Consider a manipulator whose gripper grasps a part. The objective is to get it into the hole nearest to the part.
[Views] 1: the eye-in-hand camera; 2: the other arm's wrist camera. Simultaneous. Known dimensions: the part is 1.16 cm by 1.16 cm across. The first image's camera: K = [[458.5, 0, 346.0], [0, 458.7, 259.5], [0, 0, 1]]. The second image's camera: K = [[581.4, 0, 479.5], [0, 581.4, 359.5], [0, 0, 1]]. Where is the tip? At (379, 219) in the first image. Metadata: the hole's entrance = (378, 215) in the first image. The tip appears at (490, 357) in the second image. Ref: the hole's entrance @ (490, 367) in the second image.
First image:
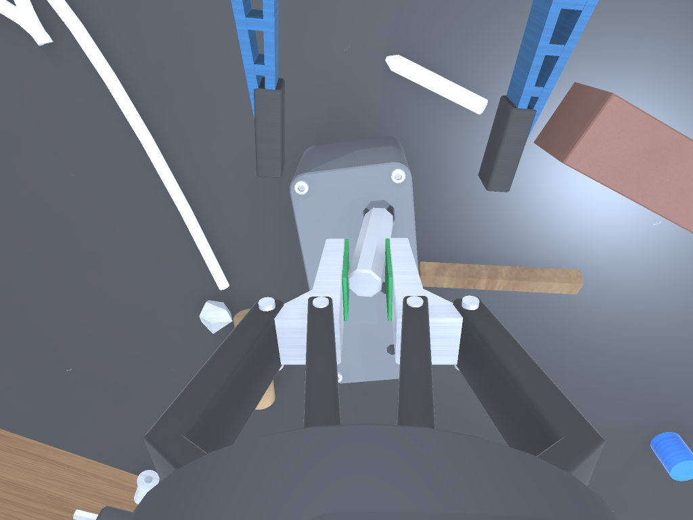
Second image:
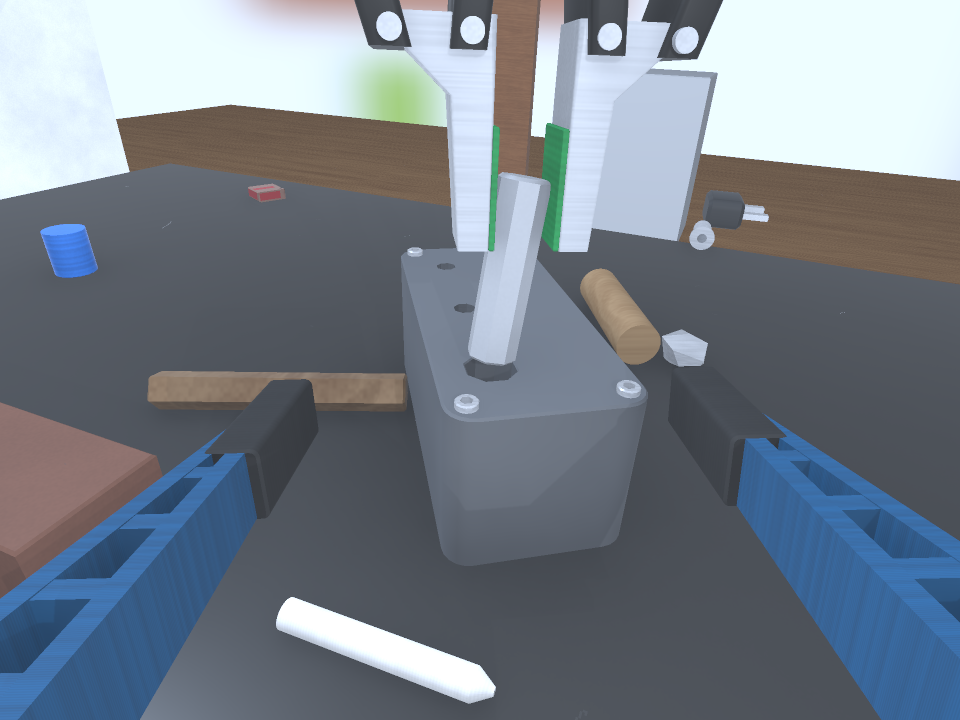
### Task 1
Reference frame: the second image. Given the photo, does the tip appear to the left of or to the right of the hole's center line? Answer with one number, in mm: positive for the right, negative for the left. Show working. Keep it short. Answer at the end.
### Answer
Tip at (490, 357), hole at (490, 367)
Gap along the axis ≈ 2.4 mm
Pushed straight in, it lands at (490, 365)
Its miss has a component of 0.6 px to the left
Scale that way ≈ 3.94 px/mm
Offset = 0.6 / 3.94 = 0.2 mm
So: -0.2

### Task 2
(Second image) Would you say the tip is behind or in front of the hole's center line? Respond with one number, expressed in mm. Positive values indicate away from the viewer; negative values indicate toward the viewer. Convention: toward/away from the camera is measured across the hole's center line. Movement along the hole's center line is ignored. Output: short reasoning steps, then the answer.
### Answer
The second image: tip at (490, 357), hole at (490, 367)
The first image: tip at (379, 219), hole at (378, 215)
Let g be the gap along the axis, d the offset away from the second image's camera, and s the offset to the right in the second image
s ≈ -0.2 mm
In the second image it looks 2.5 mm out along the axis: 0.86 g + 0.51 d = 2.5
In the first image it looks 1.6 mm out along the axis: 0.38 g + 0.9 d - 0.22 s = 1.6
Solving: g = 2.5 mm, d = 0.7 mm
So: 0.7

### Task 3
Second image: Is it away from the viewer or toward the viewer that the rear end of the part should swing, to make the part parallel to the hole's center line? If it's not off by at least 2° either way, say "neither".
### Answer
Toward
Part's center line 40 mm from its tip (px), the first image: (365, 277)
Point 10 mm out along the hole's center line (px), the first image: (379, 224)
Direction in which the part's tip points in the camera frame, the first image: [0.17, -0.57, 0.80]
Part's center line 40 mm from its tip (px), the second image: (521, 195)
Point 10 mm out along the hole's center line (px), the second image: (492, 331)
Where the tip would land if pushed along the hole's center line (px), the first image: (378, 217)

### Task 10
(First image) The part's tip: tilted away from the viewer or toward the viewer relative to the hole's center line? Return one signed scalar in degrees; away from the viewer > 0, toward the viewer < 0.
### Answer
-7

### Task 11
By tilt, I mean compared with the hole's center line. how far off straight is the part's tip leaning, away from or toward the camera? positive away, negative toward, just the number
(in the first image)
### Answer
-7°
